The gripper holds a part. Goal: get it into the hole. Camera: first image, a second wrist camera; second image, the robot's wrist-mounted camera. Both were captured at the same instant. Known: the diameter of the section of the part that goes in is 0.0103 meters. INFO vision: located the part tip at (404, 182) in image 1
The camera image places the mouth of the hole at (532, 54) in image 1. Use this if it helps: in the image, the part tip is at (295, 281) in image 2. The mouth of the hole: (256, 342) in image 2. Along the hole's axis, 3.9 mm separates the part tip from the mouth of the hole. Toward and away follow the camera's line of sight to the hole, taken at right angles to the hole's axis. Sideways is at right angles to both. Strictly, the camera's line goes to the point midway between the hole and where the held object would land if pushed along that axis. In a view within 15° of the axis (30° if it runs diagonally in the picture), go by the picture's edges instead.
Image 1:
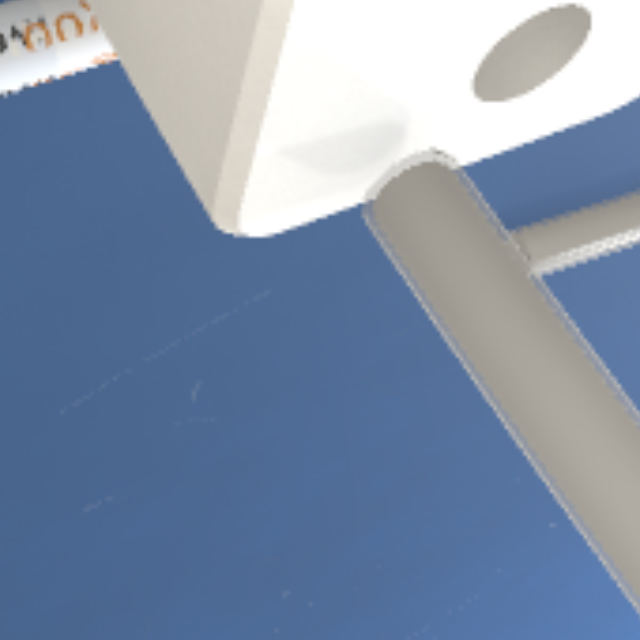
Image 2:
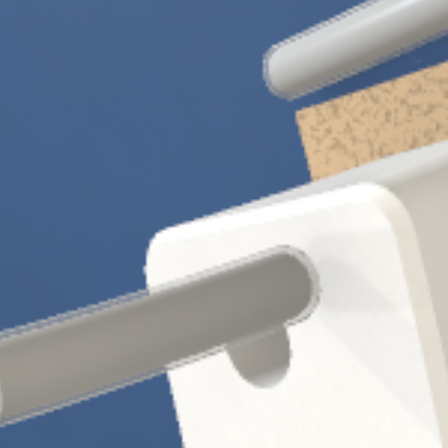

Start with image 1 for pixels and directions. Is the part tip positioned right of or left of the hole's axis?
Left

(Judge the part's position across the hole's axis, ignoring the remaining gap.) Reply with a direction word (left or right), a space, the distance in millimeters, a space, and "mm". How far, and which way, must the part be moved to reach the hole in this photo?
right 17.0 mm

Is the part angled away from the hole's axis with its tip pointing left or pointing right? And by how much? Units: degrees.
0°
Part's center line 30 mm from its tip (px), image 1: (584, 437)
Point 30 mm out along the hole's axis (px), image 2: (80, 406)
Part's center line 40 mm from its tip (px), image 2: (34, 368)
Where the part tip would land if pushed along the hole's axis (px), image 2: (316, 273)
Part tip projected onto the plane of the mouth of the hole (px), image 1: (384, 151)
